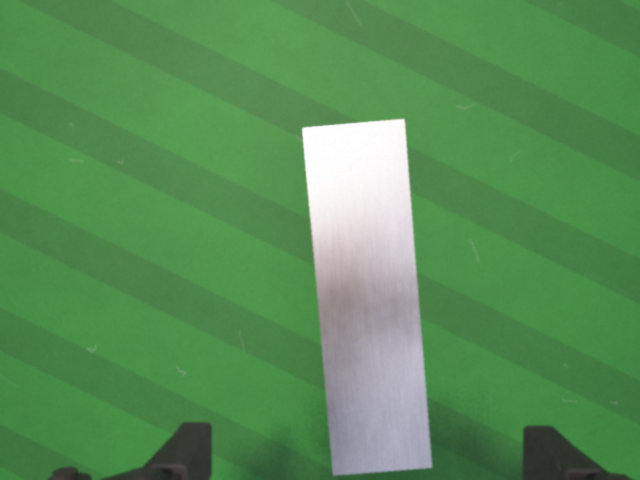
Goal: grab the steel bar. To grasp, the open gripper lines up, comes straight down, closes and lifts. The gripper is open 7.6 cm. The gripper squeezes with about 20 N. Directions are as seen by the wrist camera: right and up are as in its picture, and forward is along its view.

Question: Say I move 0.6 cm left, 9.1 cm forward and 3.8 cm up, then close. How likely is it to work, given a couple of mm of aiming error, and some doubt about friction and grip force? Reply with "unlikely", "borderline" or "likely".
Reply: unlikely
